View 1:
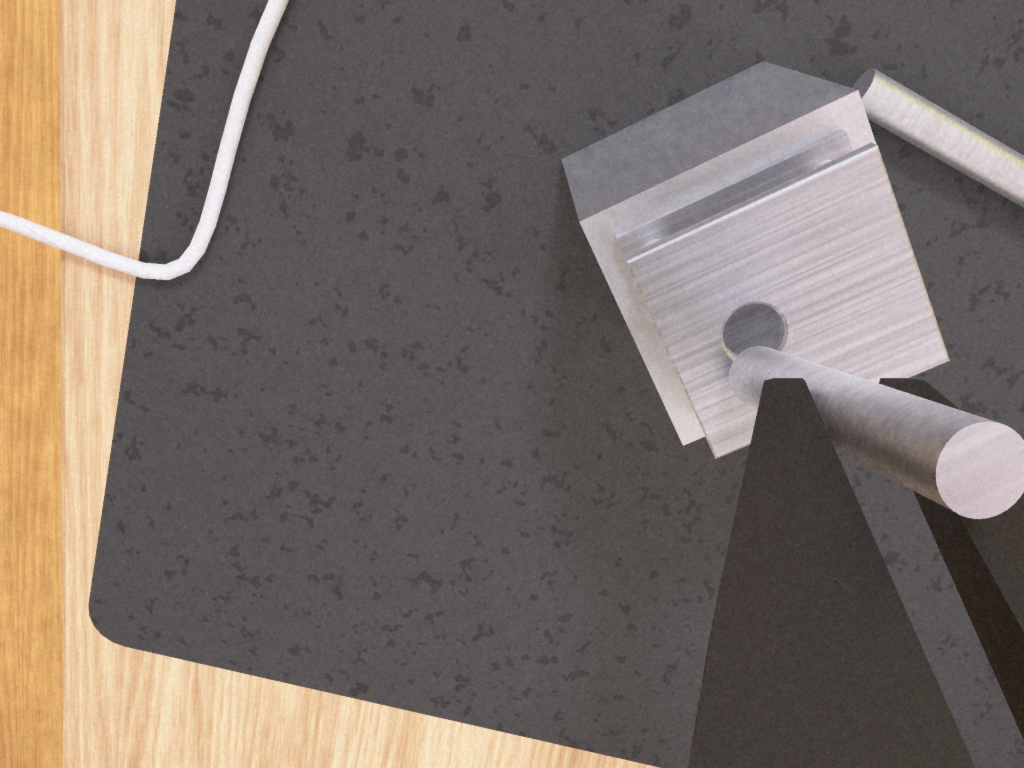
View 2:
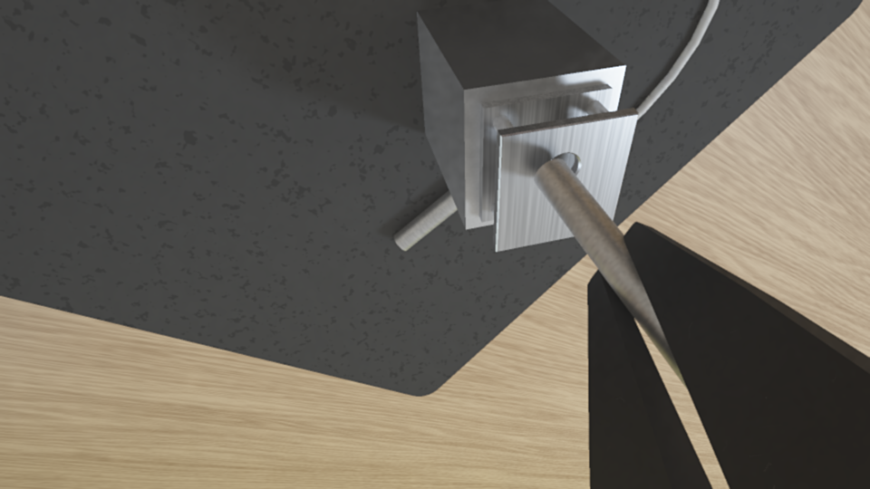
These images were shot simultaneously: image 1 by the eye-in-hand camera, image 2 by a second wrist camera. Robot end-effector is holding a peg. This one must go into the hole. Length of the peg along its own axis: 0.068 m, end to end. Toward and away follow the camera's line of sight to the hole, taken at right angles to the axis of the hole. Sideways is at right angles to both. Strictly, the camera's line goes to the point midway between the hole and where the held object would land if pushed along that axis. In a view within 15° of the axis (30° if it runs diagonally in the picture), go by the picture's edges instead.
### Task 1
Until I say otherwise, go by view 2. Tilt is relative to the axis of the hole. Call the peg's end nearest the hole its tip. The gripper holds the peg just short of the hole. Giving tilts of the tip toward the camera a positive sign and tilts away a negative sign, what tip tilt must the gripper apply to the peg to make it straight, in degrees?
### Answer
-14°

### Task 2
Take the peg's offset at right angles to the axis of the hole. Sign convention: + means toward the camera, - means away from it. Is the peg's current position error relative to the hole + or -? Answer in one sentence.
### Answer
The error is +.

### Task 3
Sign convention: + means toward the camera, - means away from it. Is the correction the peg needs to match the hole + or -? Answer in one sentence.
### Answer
The correction is -.

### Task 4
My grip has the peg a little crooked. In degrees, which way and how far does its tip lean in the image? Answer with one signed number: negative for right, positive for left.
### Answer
2°

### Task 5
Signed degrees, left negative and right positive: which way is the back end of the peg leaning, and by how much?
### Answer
+2°

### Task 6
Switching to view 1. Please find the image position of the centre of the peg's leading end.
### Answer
(757, 375)

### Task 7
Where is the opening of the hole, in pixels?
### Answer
(754, 333)

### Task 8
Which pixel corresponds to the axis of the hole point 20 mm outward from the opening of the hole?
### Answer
(784, 377)

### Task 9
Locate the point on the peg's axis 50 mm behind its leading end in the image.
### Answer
(900, 435)

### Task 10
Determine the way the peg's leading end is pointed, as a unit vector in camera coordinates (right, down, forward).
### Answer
[-0.09, -0.15, 0.98]

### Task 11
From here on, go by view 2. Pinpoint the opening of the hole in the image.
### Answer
(562, 169)

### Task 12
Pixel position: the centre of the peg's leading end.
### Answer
(549, 172)

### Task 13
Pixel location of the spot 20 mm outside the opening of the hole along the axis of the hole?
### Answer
(592, 210)

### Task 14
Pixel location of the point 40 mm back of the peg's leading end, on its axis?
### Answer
(632, 280)

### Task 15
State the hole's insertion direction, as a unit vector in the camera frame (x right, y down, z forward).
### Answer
[-0.23, -0.66, 0.71]

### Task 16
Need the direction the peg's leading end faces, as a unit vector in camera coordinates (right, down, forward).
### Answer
[-0.40, -0.74, 0.54]

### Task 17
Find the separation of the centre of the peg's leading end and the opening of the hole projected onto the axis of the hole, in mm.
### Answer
3.6 mm

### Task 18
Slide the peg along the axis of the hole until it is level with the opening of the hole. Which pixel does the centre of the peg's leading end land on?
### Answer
(545, 165)

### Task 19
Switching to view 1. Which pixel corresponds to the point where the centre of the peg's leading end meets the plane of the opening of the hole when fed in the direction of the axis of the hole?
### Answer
(752, 368)

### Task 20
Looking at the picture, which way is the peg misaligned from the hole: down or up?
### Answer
Down

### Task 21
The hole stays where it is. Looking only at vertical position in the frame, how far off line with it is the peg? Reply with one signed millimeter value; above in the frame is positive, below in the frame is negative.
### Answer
-6.3 mm

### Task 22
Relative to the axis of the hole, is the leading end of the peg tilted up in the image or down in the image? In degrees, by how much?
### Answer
Down, 14°

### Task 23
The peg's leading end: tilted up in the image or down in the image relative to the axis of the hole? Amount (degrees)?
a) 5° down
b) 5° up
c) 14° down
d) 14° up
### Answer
c
